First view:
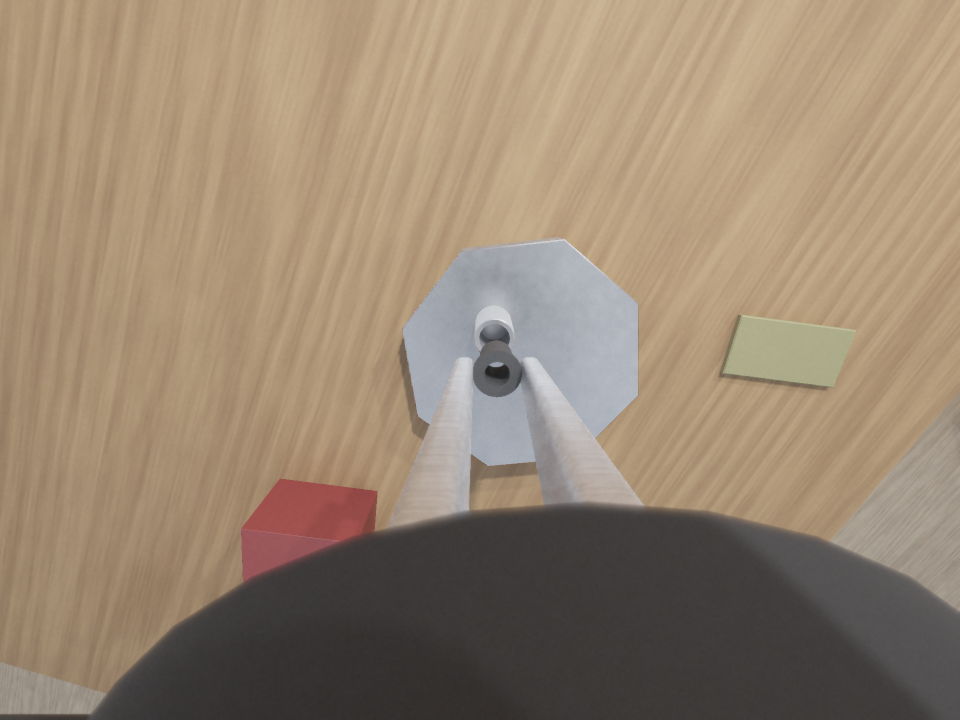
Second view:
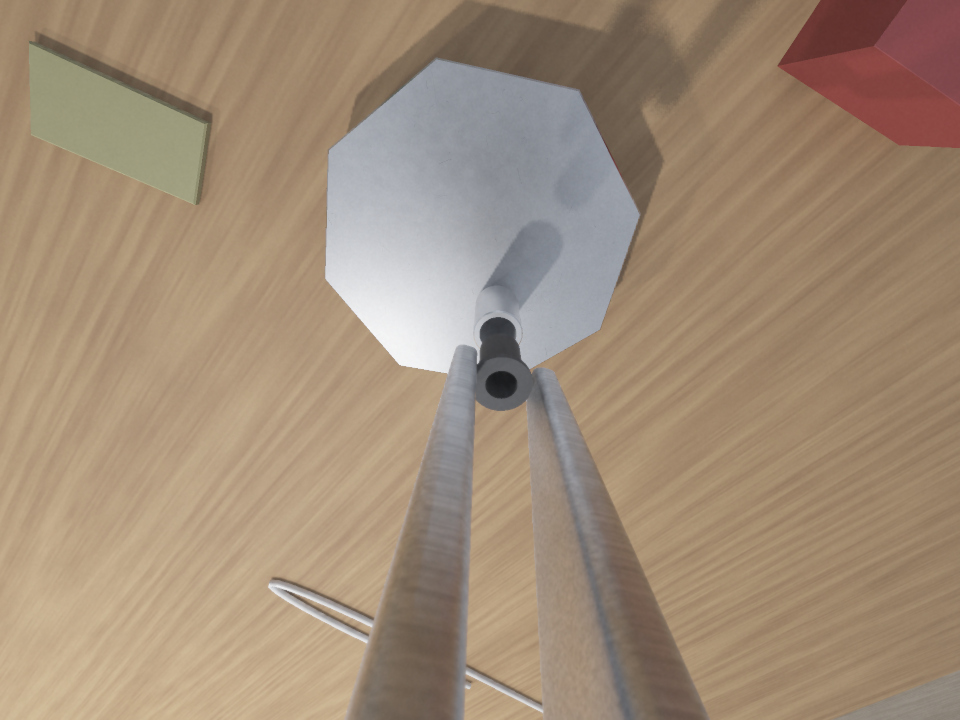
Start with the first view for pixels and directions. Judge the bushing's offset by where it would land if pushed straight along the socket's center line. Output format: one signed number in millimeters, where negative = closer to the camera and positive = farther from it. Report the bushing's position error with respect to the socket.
1.9
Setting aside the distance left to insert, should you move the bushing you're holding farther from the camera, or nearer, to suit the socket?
Nearer
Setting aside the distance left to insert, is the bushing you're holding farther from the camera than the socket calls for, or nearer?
Farther
